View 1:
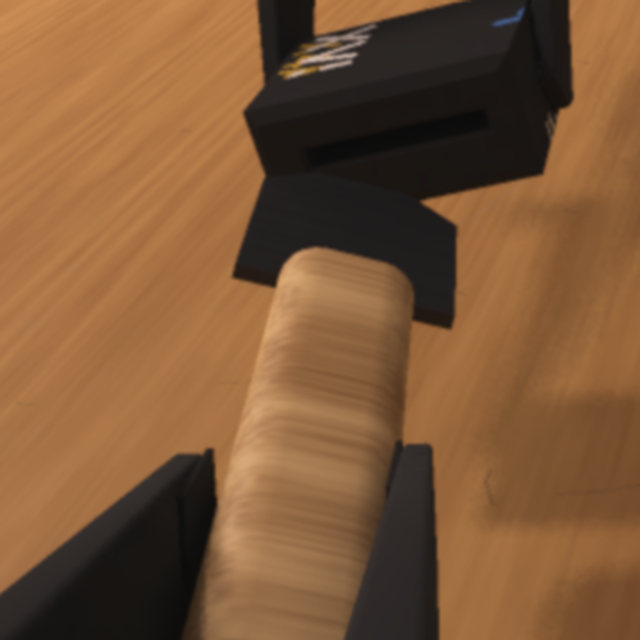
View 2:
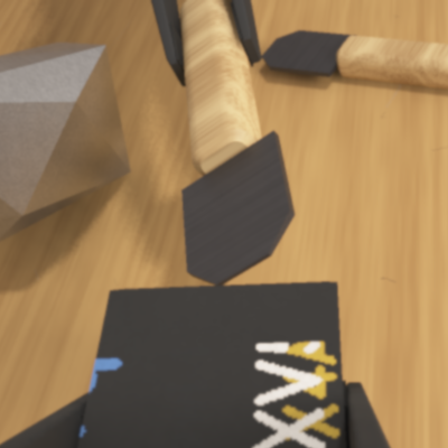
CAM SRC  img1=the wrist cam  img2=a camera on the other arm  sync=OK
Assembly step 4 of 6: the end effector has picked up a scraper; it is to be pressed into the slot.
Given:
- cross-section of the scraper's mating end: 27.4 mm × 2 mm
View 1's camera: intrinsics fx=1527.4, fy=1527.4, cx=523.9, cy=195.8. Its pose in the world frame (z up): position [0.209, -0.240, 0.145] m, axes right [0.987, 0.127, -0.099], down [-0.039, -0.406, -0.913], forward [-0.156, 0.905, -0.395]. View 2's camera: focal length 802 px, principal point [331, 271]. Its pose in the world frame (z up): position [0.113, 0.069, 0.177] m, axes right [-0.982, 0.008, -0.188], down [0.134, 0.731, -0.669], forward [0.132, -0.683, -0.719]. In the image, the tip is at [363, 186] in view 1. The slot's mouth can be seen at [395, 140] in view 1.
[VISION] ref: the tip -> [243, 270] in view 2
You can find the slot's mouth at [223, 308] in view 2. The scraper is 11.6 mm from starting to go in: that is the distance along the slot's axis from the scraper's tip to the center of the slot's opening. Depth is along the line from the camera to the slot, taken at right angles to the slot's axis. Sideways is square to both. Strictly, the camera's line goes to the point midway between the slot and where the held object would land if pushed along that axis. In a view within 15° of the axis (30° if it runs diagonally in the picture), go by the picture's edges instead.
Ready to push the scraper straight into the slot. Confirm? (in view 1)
Not yet. Tilt the scraper's back end 7° left and 4° to the far side, pivoting on its tip. Twist it 31° counterclockwise, as seen from its back end. Move the scraper 1 mm right and 4 mm to the near side. Then guide it straight in.

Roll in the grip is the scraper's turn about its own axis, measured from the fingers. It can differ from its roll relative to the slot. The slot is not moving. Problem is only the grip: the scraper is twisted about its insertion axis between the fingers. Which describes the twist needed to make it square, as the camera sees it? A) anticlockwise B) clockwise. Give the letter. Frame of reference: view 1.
A
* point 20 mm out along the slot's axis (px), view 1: [368, 192]
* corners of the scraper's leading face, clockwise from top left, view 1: [318, 172], [409, 194], [408, 200], [316, 178]
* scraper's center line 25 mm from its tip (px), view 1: [350, 259]
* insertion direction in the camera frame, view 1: [0.11, -0.39, 0.91]
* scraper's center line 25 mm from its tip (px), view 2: [233, 192]
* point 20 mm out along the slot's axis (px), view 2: [228, 235]
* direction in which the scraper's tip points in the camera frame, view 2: [0.17, 0.71, -0.68]
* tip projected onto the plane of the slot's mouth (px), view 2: [241, 314]
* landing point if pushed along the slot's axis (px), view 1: [379, 156]

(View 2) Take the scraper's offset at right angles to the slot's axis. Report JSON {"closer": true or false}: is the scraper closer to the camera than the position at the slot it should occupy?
{"closer": false}

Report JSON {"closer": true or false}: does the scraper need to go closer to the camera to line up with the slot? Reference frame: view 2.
{"closer": true}
